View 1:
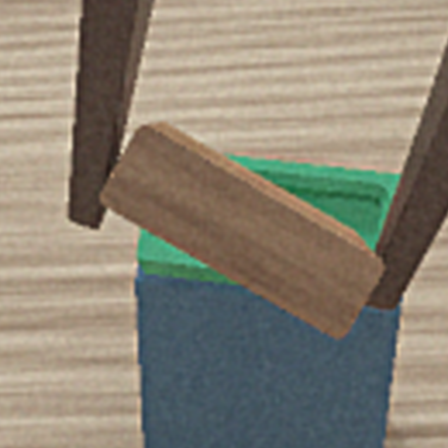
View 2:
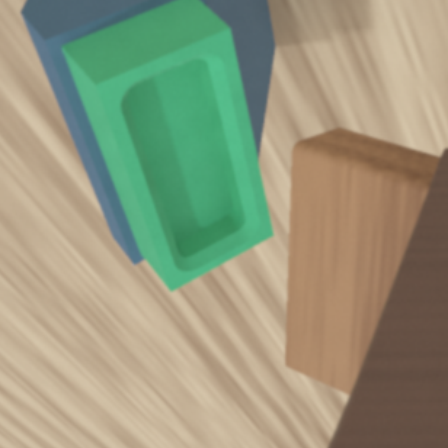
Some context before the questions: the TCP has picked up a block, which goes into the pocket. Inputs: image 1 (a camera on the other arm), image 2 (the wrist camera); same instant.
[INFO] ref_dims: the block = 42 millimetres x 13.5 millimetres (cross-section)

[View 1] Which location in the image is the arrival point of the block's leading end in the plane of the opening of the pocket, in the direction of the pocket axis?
(253, 247)

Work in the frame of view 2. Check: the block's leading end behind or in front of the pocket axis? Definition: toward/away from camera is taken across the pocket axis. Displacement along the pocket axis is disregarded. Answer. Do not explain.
behind

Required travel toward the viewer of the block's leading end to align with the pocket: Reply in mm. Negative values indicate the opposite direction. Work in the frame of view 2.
5

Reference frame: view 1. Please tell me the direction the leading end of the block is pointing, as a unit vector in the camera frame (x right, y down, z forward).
[0.01, -0.16, 0.99]

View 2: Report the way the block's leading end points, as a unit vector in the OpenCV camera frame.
[-0.85, -0.28, 0.44]

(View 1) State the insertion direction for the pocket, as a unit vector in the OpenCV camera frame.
[0.10, 0.20, 0.98]

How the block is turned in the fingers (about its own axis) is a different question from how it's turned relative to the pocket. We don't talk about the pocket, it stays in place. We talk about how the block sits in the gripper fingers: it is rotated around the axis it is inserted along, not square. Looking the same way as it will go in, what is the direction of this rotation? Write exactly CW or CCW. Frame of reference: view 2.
CW

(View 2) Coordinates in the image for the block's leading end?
(313, 250)

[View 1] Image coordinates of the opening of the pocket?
(271, 216)

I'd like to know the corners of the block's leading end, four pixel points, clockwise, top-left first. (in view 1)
(158, 117), (360, 234), (323, 299), (122, 184)

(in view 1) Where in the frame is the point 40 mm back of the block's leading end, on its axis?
(242, 230)

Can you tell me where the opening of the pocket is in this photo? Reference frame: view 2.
(198, 171)

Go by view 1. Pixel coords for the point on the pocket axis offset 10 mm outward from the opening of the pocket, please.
(267, 202)

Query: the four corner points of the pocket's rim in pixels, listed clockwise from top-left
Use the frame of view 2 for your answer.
(129, 95), (211, 59), (252, 231), (186, 267)

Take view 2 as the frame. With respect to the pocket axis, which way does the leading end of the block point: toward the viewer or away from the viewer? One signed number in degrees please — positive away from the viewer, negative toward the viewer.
1

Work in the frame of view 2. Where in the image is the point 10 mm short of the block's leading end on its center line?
(360, 267)

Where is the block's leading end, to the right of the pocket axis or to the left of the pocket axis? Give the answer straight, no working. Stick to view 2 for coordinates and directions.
right

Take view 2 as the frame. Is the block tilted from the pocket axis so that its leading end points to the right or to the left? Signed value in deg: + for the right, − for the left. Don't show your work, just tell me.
-21

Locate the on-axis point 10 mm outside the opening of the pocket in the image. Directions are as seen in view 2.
(225, 202)

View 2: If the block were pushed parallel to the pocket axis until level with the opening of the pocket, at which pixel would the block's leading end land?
(233, 165)

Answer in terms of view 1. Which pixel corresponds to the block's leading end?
(241, 209)

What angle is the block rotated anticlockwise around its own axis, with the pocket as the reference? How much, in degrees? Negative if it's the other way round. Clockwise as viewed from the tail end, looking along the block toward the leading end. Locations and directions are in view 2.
-22
